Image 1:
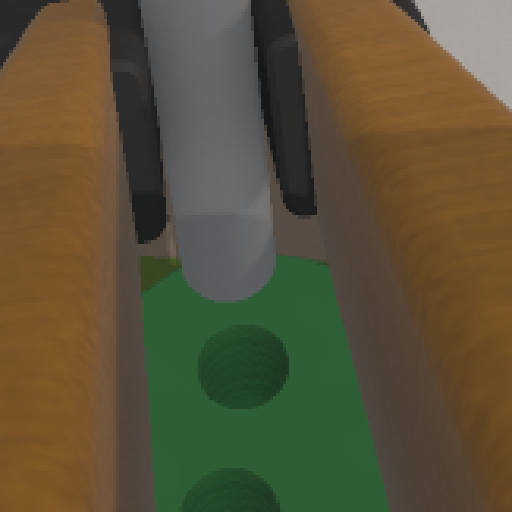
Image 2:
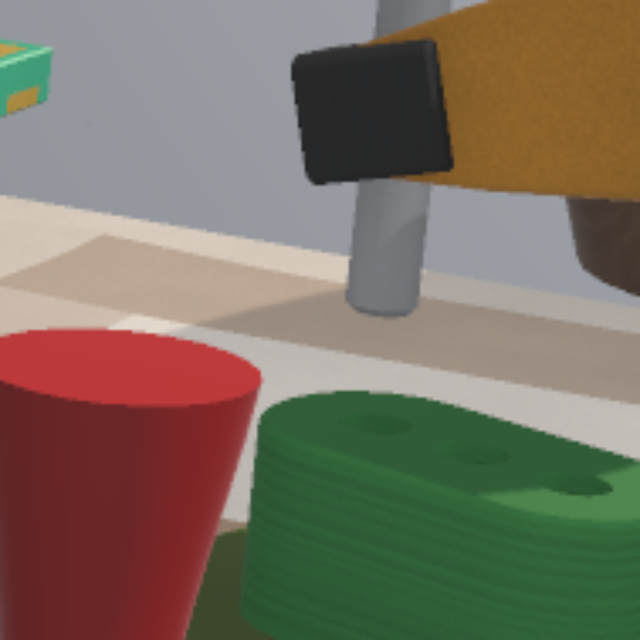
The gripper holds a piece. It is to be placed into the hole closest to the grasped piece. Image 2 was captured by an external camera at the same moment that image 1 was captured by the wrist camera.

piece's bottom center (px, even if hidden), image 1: (229,267)
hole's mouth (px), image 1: (243,365)
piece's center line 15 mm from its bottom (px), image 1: (213,140)
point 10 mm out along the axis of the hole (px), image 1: (233,292)
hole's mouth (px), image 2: (375,423)
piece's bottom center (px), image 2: (380,310)
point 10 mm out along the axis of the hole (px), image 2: (385,332)
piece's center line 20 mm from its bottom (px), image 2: (401,125)
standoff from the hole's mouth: 12 mm
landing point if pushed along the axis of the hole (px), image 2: (368,421)
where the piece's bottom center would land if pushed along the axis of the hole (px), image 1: (241,357)
